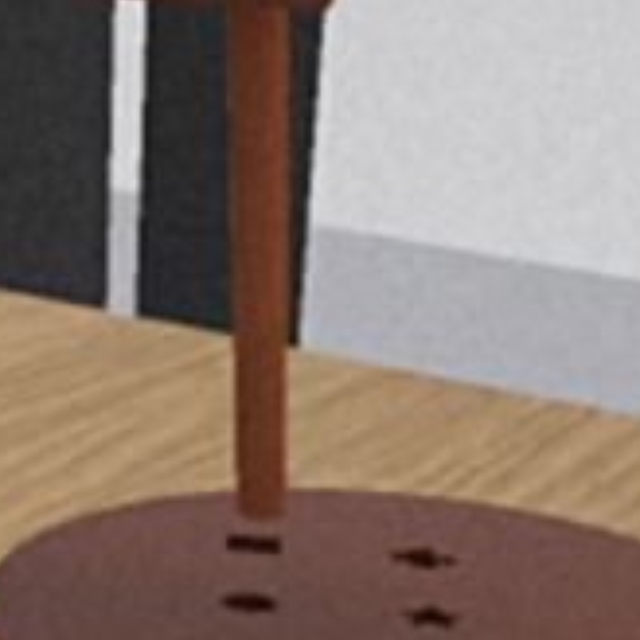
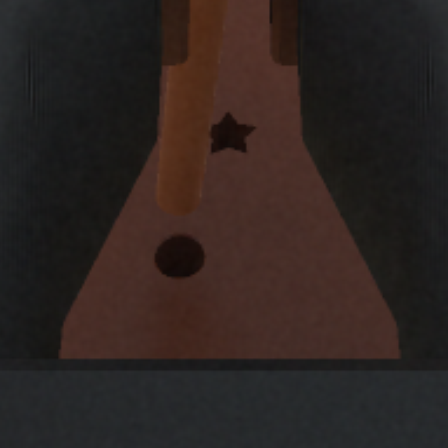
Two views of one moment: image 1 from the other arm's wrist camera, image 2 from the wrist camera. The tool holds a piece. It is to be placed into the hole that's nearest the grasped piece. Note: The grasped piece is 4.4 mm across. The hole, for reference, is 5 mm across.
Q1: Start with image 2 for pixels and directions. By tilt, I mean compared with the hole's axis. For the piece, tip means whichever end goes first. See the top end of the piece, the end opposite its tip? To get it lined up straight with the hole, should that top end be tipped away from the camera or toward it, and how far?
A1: Away from the camera, 6 degrees.
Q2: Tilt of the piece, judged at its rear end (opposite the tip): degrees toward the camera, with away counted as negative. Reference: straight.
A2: 6°
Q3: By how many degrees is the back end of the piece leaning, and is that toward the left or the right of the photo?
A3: 5°, toward the right.
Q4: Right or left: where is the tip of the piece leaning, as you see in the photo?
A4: left
